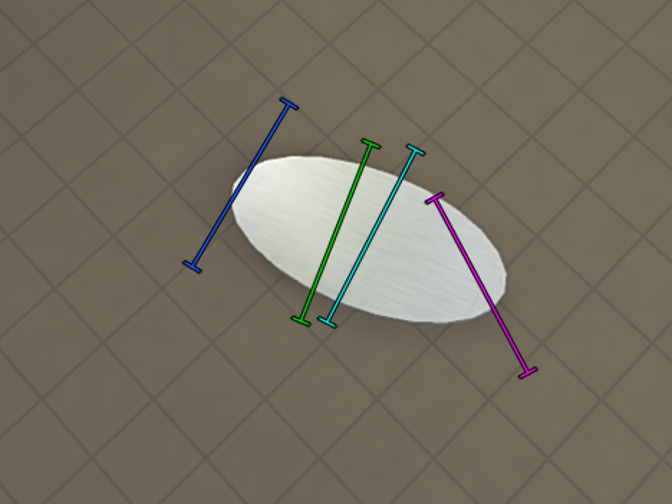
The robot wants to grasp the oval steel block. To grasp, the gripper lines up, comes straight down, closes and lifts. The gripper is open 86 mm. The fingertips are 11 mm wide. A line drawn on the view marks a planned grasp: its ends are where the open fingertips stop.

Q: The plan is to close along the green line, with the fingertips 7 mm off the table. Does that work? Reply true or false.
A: true
